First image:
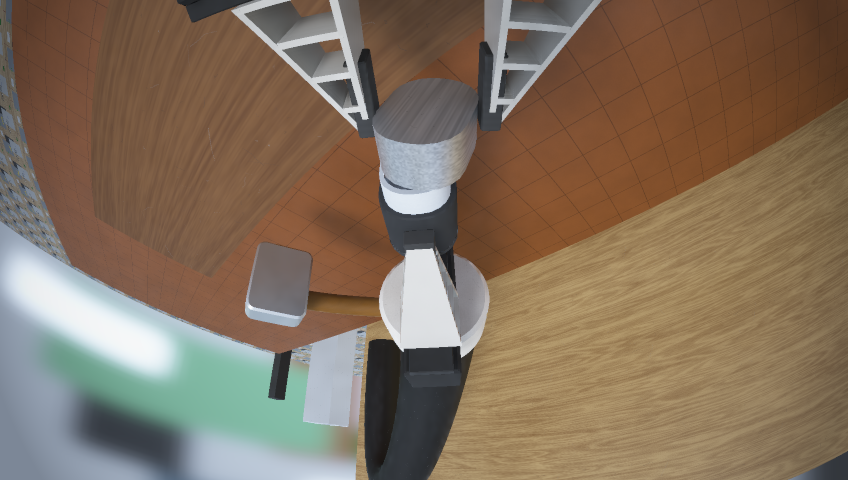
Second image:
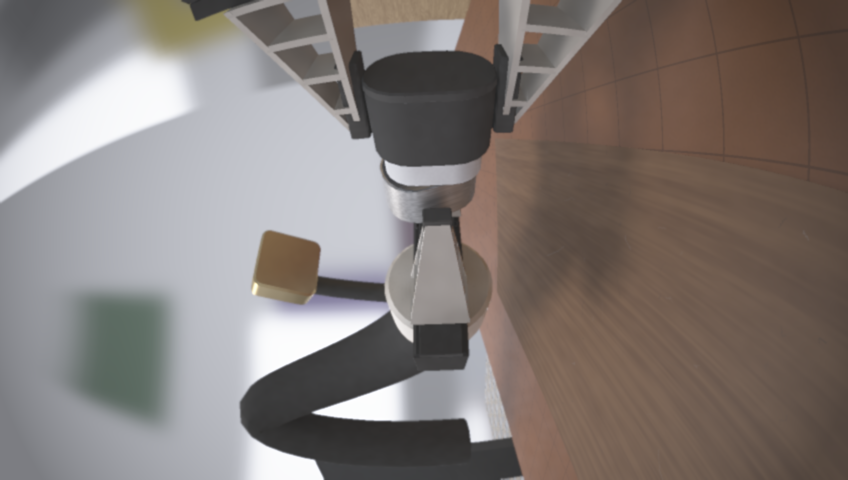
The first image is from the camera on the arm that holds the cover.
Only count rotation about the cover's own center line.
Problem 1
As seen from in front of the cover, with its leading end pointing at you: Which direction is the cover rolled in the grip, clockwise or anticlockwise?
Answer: anticlockwise
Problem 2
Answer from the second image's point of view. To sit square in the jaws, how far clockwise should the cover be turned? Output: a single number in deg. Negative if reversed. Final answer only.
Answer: 22
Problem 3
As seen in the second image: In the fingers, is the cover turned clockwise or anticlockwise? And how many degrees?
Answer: 22 degrees anticlockwise
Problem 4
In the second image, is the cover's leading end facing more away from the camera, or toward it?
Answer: toward
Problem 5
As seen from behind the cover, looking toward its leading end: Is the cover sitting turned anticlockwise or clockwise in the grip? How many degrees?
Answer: 22 degrees clockwise
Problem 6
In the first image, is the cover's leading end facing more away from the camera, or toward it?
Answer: away
